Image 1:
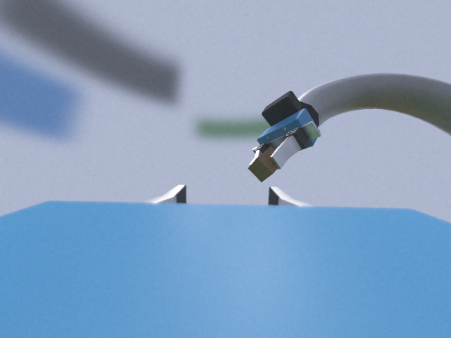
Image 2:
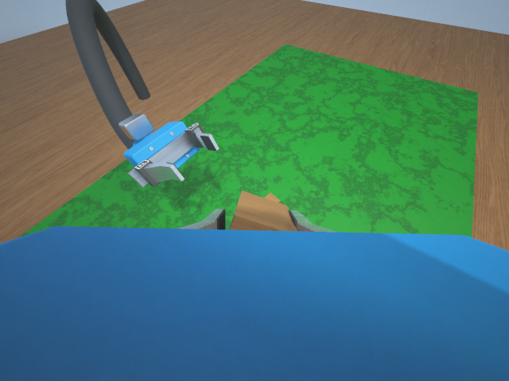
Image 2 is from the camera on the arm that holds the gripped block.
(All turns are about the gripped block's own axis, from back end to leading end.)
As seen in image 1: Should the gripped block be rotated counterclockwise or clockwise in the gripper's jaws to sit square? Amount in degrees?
18° clockwise
